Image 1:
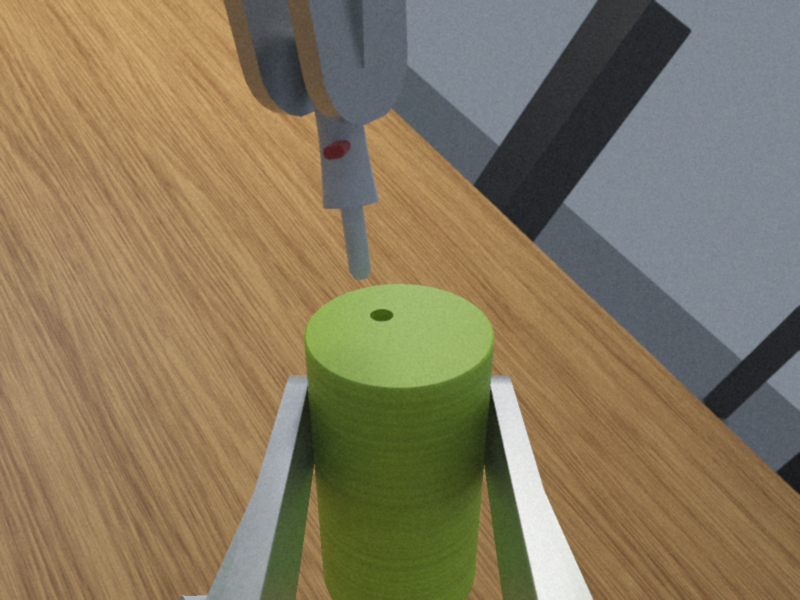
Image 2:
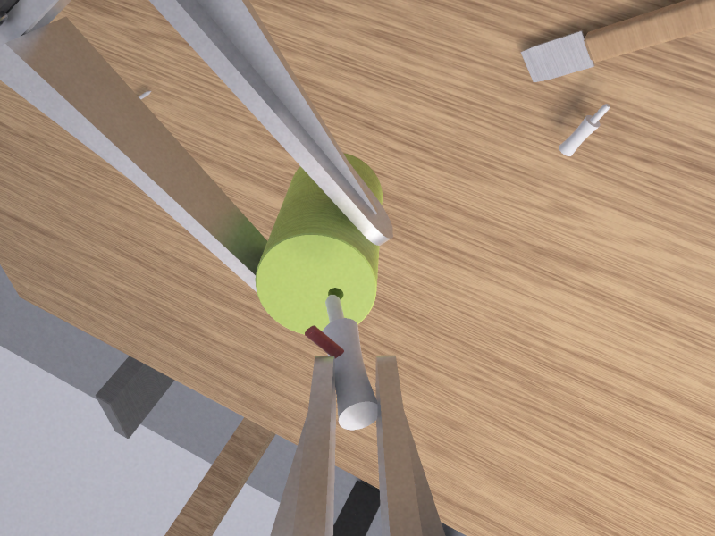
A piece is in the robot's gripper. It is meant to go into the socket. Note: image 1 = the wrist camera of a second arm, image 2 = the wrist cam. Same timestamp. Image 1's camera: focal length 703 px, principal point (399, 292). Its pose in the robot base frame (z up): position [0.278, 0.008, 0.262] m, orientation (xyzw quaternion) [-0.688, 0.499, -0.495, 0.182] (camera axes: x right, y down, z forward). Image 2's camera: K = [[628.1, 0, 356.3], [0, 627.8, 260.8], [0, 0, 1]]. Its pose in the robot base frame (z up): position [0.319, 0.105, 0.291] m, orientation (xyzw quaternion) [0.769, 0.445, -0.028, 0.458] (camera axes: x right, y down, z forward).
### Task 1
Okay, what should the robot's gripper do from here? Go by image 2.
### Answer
Swing the piece's rear end 15° left and 5° towards the camera, pivoting on its tip. Move the piece 1 mm right and 5 mm away from the camera. Then push it straight in.
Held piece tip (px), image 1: (361, 278)
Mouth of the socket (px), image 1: (381, 315)
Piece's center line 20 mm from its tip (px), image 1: (344, 155)
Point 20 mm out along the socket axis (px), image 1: (380, 210)
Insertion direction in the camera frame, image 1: [0.00, 0.86, 0.51]
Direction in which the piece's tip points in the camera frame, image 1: [0.12, 0.95, 0.28]
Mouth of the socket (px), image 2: (335, 294)
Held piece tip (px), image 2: (331, 298)
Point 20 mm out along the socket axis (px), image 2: (328, 339)
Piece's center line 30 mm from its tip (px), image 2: (353, 388)
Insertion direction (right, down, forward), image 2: [0.06, -0.50, 0.87]
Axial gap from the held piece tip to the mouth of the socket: 10 mm
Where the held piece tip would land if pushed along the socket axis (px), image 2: (335, 277)
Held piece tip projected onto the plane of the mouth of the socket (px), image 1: (362, 327)
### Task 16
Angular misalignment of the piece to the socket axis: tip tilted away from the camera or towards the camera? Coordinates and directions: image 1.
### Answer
Towards
